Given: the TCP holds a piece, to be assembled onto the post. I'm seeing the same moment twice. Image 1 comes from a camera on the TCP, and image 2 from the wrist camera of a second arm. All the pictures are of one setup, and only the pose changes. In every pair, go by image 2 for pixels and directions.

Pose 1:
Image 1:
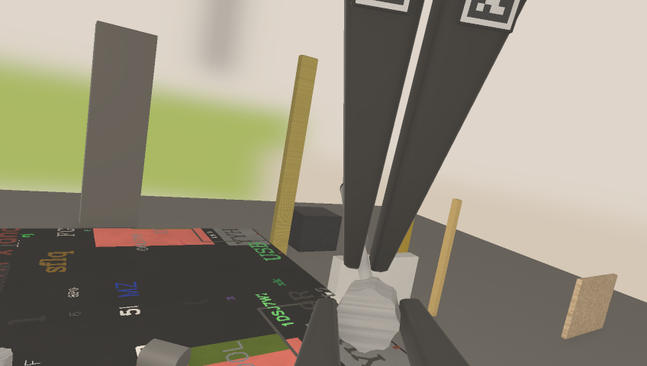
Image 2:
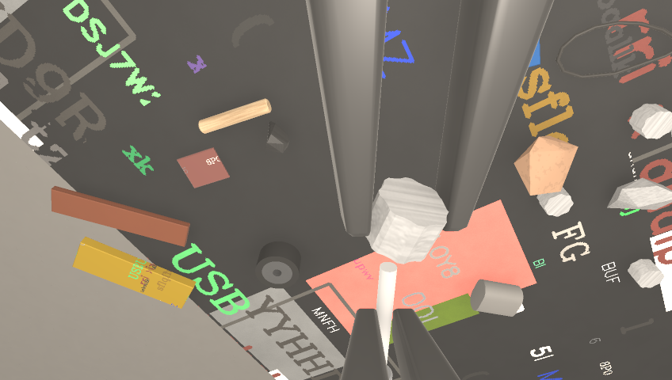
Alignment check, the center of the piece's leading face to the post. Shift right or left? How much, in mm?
left, 1.0 mm

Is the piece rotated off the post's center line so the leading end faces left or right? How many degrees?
left, 16.8°

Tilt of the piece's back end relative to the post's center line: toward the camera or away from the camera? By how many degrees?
toward, 9.6°

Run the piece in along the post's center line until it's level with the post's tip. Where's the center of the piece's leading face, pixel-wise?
(391, 269)

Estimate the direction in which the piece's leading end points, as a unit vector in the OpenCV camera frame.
[-0.28, 0.76, 0.59]

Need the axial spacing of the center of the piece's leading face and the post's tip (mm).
10.9 mm

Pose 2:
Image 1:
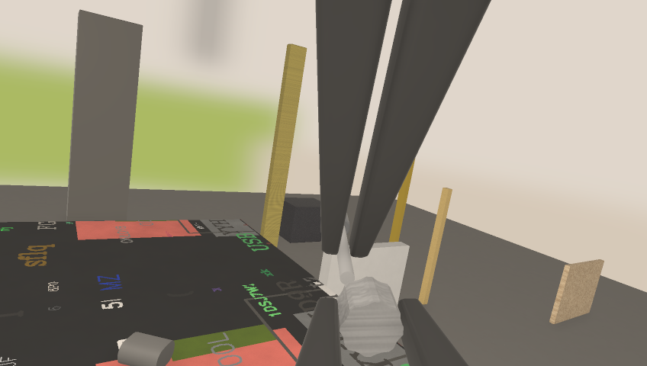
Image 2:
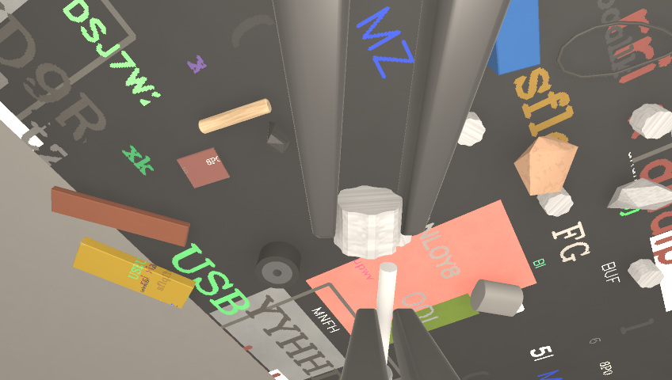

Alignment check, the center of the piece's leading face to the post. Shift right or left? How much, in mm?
right, 7.0 mm

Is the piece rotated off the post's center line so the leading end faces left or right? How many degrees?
right, 2.3°

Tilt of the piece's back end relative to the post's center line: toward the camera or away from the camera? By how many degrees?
away, 1.1°

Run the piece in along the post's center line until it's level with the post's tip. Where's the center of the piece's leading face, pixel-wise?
(365, 256)

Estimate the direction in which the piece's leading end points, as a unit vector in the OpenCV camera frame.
[0.01, 0.92, 0.40]

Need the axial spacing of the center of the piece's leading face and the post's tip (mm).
5.4 mm

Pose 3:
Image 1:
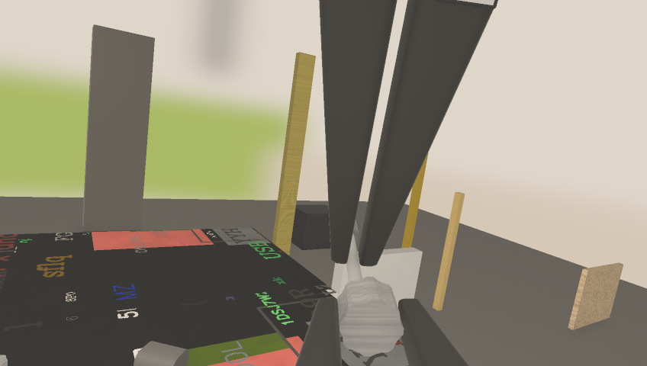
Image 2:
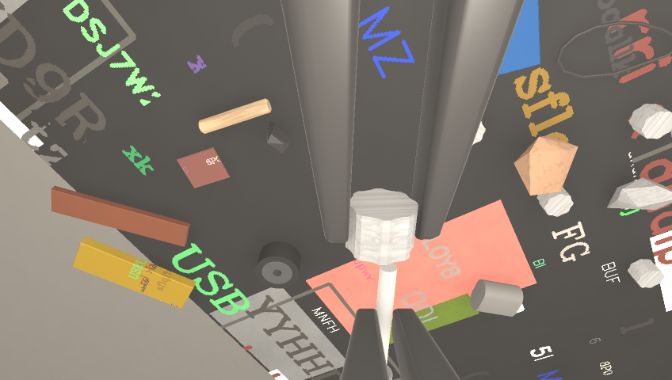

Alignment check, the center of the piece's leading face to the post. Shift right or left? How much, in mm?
right, 3.3 mm

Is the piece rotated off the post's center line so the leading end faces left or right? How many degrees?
right, 0.3°

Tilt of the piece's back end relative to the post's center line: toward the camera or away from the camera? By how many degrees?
away, 0.4°

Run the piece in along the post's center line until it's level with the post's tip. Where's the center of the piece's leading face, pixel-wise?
(377, 263)

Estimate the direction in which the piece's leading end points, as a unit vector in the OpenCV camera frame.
[-0.02, 0.91, 0.42]

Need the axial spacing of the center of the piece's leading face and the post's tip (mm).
5.9 mm
